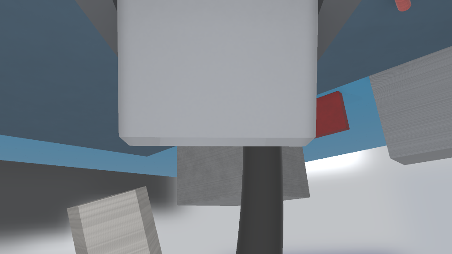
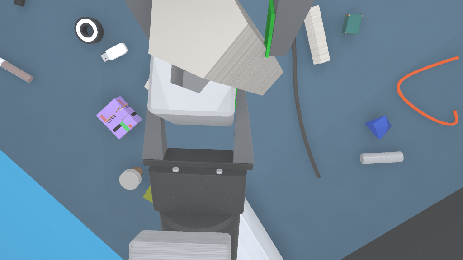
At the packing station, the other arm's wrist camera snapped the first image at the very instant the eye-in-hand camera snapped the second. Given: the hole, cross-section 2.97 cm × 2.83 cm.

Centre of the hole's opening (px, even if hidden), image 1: (219, 138)
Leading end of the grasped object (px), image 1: (108, 196)
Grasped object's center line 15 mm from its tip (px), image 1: (118, 241)
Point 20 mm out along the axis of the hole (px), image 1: (218, 194)
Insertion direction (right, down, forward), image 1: [0.00, -1.00, -0.04]
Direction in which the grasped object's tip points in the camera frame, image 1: [-0.27, -0.96, 0.11]
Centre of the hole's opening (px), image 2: (192, 68)
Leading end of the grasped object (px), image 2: (257, 70)
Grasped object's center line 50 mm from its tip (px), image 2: (232, 51)
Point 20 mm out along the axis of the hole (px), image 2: (187, 57)
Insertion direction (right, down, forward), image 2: [-0.01, 0.08, 1.00]
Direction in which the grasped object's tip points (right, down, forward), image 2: [0.27, -0.07, 0.96]
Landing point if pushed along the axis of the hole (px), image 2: (254, 79)
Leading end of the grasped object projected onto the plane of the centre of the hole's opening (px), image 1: (107, 139)
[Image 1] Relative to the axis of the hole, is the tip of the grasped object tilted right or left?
Left
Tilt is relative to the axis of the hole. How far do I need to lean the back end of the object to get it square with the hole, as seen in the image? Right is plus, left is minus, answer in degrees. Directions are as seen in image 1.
-13.4°
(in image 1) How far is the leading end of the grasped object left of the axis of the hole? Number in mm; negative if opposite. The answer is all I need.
37.5
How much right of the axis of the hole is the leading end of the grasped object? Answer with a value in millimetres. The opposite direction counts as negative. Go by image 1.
-37.5
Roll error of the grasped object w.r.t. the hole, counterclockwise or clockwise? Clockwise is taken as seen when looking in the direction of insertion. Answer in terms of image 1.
Clockwise
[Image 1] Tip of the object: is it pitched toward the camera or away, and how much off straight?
Away, 12.2°
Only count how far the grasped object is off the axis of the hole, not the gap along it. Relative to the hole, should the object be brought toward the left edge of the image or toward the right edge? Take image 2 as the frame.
It should be brought toward the left edge.
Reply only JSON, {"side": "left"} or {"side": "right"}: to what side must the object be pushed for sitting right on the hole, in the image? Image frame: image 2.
{"side": "left"}
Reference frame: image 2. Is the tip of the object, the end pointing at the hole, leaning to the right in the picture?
Yes
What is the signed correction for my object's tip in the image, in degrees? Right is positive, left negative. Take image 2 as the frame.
-16.6°
